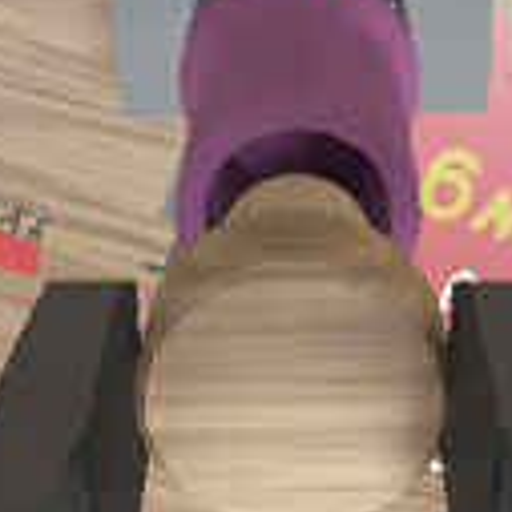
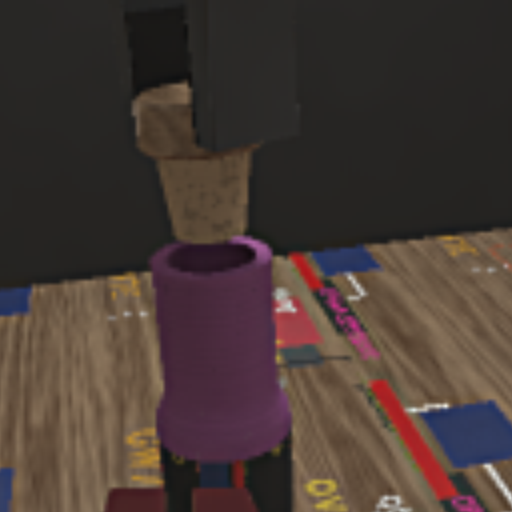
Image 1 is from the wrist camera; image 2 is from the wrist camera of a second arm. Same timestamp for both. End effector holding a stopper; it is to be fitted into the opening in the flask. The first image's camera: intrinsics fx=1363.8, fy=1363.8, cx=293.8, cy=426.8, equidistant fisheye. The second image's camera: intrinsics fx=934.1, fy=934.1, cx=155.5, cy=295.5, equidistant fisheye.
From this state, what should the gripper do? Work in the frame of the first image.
It's lined up and straight, so slide it straight in.
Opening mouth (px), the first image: (298, 216)
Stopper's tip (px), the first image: (295, 242)
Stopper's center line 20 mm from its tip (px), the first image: (294, 336)
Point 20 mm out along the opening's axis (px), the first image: (297, 303)
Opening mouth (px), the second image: (210, 256)
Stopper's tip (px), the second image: (209, 231)
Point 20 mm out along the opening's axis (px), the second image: (203, 172)
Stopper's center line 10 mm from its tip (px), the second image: (206, 189)
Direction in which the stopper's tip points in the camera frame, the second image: [0.10, 0.92, 0.38]
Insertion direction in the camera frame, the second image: [0.10, 0.92, 0.38]
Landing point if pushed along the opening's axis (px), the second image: (212, 256)
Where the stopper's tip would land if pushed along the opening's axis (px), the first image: (296, 218)
